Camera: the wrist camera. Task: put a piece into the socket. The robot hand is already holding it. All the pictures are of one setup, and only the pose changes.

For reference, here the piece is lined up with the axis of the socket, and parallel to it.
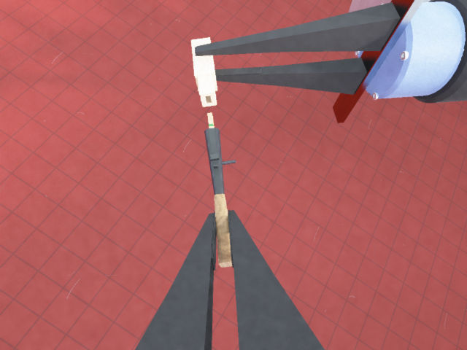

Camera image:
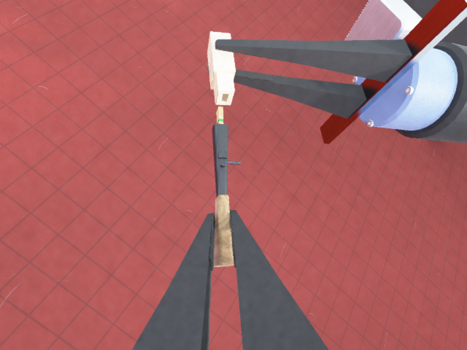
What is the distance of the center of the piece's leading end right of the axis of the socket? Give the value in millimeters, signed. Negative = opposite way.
-3

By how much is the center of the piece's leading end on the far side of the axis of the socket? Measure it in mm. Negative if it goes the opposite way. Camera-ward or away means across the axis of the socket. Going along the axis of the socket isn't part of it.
4

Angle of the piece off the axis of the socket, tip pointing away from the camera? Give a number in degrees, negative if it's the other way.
-6
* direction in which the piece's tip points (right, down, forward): [-0.04, -0.95, 0.32]

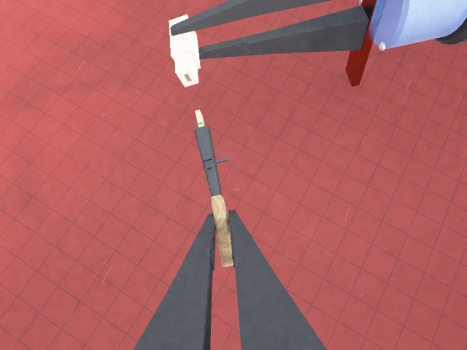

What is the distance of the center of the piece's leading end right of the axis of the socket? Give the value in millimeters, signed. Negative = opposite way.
4

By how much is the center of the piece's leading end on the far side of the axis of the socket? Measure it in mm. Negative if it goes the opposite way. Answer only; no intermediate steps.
4

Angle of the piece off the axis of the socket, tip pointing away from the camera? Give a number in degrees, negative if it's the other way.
-4
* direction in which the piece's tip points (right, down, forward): [-0.22, -0.92, 0.33]

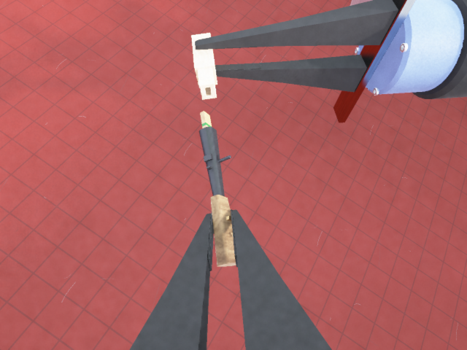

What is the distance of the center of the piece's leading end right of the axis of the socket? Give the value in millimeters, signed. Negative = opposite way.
-3

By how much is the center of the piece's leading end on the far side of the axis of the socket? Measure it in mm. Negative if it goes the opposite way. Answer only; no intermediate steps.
1

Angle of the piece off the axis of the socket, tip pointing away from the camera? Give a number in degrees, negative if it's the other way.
-6
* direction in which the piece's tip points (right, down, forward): [-0.18, -0.91, 0.37]

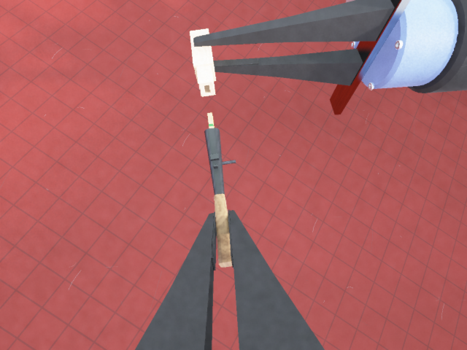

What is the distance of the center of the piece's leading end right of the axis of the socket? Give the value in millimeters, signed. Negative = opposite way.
0

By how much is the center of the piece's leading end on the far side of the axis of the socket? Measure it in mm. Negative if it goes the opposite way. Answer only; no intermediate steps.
0

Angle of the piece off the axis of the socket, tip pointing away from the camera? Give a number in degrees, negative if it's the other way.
0
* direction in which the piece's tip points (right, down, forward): [-0.13, -0.90, 0.42]

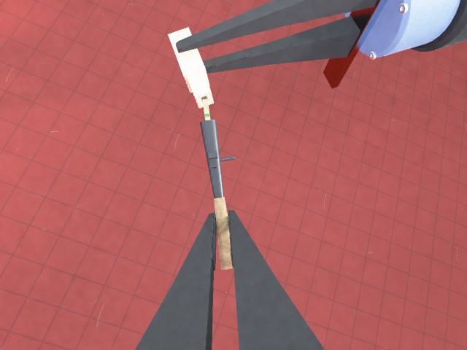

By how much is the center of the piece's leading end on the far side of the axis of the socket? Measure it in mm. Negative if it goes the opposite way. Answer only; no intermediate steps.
-4

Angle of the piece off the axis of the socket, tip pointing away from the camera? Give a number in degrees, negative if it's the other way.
-10
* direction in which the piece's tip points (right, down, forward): [-0.15, -0.98, 0.13]

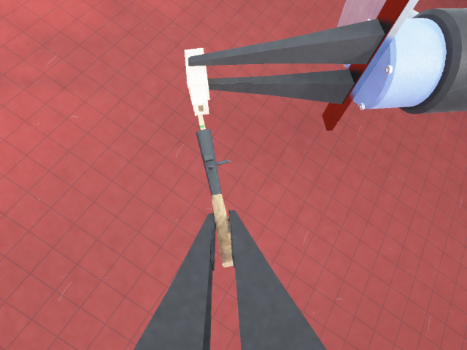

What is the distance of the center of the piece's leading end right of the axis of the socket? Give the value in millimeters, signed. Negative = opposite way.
-1

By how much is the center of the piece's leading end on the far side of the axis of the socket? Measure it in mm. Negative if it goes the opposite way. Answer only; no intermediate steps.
-6

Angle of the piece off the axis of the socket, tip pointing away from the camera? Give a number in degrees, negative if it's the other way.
0
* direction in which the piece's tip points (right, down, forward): [-0.21, -0.89, 0.41]

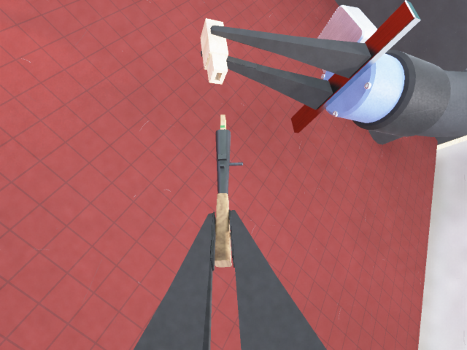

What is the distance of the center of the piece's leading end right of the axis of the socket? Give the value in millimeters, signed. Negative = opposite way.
0

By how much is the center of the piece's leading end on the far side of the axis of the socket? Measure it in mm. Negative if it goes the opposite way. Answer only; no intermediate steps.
1

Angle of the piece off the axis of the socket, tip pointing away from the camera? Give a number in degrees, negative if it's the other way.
3
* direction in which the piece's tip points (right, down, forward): [-0.01, -0.88, 0.47]
